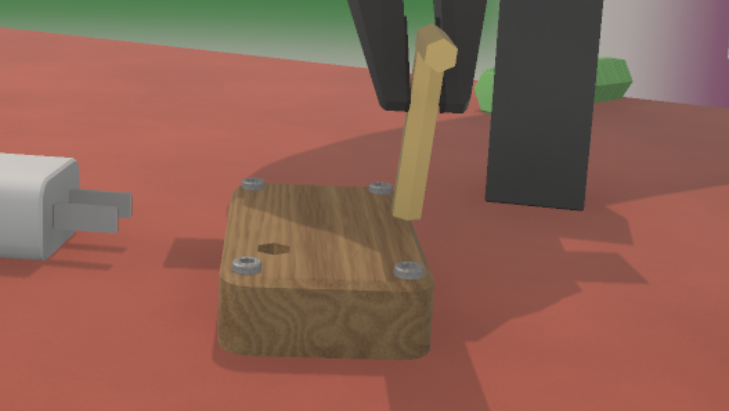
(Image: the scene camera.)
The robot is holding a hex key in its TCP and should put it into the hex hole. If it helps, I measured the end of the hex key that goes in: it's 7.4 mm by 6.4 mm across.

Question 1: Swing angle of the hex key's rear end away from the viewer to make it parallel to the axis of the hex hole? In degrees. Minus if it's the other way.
2.8
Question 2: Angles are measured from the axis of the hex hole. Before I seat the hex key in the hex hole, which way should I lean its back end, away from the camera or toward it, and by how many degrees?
Away from the camera, by 2.8 degrees.
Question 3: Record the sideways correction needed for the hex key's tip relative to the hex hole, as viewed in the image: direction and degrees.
Right, 4.8°
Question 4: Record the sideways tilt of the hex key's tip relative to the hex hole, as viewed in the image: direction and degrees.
Left, 4.8°
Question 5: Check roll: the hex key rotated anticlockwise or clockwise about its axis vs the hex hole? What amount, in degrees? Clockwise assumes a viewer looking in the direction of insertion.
0.4 degrees clockwise
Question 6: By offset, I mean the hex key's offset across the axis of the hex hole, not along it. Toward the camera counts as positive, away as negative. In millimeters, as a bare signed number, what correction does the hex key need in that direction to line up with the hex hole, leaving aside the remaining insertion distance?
22.3
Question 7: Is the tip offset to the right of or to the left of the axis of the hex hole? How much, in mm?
28.7 mm right
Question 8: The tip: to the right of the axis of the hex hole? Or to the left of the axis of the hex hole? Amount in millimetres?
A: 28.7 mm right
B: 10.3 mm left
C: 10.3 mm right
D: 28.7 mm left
A
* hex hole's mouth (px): (273, 248)
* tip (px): (405, 216)
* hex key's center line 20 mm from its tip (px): (418, 133)
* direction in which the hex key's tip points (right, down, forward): [-0.12, 0.96, 0.24]
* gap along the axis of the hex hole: 2.0 mm
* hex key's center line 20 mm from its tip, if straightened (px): (410, 131)
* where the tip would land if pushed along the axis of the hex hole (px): (405, 224)
